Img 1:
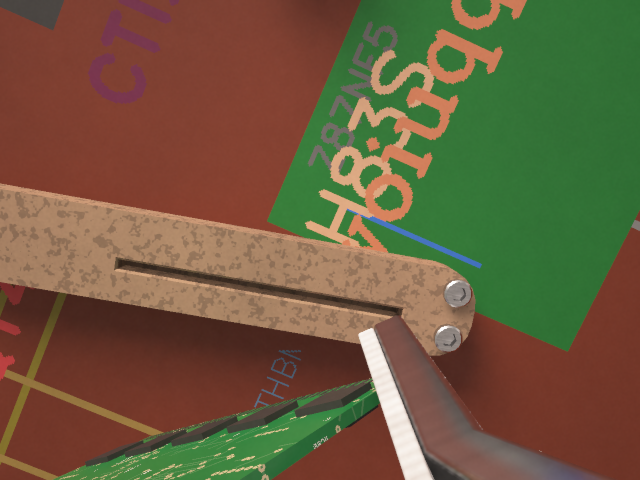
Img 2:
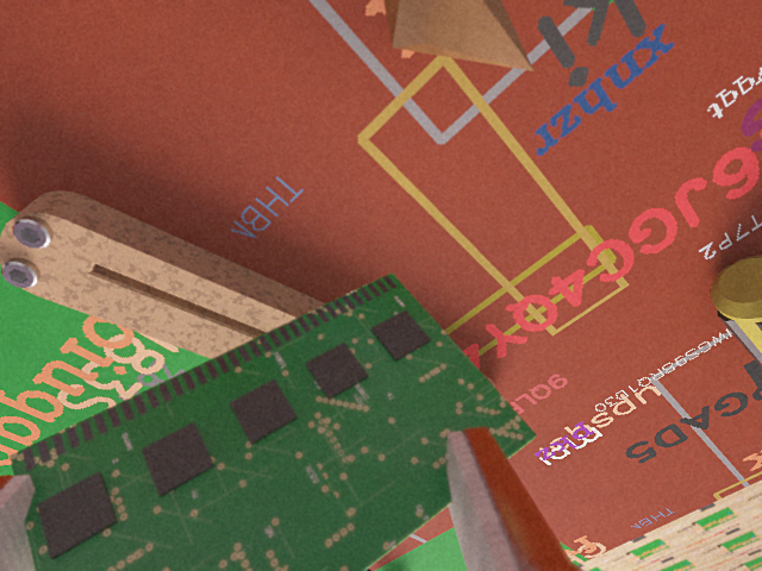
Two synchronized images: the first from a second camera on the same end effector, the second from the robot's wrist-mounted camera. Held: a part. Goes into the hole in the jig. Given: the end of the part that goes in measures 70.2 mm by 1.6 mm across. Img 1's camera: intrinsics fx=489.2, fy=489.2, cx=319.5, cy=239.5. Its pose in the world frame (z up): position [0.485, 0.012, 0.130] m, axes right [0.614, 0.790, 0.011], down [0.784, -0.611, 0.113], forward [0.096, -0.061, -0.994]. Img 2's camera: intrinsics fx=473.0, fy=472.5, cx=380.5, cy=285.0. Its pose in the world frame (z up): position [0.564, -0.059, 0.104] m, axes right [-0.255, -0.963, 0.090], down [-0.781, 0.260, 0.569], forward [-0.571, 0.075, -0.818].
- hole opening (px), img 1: (261, 289)
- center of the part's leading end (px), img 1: (257, 412)
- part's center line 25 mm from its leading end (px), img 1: (149, 467)
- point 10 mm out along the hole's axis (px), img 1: (256, 298)
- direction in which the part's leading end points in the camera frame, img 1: [0.55, -0.04, 0.83]
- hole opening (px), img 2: (243, 328)
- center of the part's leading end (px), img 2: (233, 349)
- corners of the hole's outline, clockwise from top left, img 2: (96, 265), (364, 372), (360, 378), (93, 273)
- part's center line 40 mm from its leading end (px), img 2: (354, 559)
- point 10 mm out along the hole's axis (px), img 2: (237, 356)
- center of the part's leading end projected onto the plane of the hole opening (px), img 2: (253, 267)
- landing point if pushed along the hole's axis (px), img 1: (270, 361)
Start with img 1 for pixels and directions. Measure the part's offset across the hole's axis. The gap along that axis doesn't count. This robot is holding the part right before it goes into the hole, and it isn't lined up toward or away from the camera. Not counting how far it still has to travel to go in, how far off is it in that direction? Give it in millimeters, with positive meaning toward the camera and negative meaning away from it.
-16.5 mm
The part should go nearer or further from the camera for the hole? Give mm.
Nearer, 16.5 mm.
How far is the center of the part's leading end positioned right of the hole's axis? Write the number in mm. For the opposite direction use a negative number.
8.0
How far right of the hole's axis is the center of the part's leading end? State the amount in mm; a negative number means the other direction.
8.0
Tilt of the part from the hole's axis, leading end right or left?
right
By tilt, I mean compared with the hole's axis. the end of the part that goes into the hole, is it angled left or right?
right
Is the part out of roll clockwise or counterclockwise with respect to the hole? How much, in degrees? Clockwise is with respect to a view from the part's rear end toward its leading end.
counterclockwise, 34.3°
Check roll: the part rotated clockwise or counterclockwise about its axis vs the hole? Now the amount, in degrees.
counterclockwise, 34.3°
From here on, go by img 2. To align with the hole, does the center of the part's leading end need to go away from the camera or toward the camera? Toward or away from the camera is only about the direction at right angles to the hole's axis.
away
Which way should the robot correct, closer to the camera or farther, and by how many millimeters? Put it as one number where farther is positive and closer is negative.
+18.4 mm
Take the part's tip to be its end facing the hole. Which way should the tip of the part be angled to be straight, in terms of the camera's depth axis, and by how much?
Away from the camera, 6.4°
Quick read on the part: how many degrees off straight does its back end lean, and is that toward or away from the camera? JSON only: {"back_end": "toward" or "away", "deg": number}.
{"back_end": "away", "deg": 6.4}
